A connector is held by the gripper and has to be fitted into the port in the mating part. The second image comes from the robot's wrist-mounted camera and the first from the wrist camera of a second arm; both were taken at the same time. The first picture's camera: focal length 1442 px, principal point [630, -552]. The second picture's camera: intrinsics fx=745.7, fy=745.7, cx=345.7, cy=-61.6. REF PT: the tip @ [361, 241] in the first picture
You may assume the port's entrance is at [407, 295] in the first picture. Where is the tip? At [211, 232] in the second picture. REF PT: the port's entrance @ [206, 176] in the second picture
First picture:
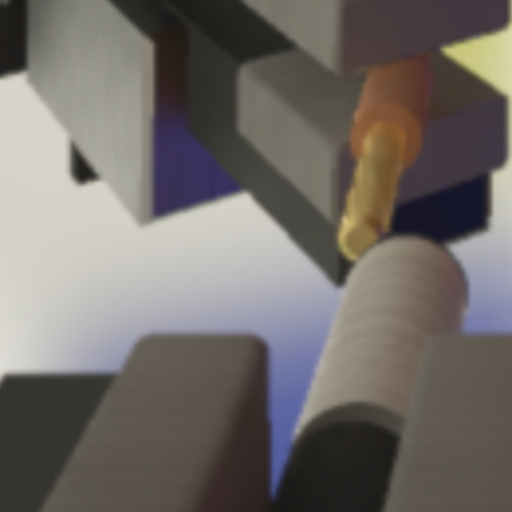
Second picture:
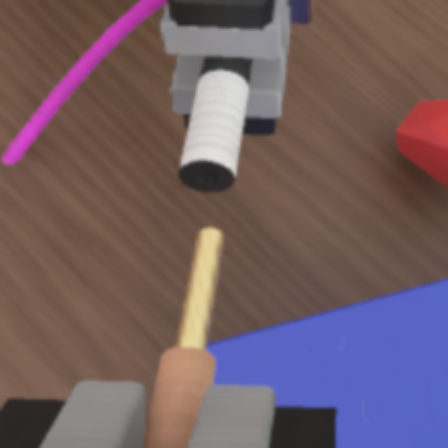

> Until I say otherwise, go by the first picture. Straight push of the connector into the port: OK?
Not yet. Swing the connector's tail end 3° right, pivoting on its tip. Shift the connector 4.8 mm right and 5.0 mm to the near side. Then slide it straight in.
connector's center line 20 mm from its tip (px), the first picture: [388, 129]
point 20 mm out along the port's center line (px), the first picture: [443, 162]
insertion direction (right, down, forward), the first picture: [-0.01, 0.01, -1.00]
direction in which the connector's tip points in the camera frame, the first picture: [0.05, 0.01, -1.00]
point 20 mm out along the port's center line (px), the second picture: [184, 297]
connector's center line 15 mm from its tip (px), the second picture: [193, 336]
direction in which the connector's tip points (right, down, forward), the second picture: [0.02, -0.59, 0.81]
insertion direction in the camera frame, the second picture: [0.02, -0.63, 0.78]
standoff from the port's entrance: 13.2 mm
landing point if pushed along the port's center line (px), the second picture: [224, 156]
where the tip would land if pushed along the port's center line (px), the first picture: [327, 338]
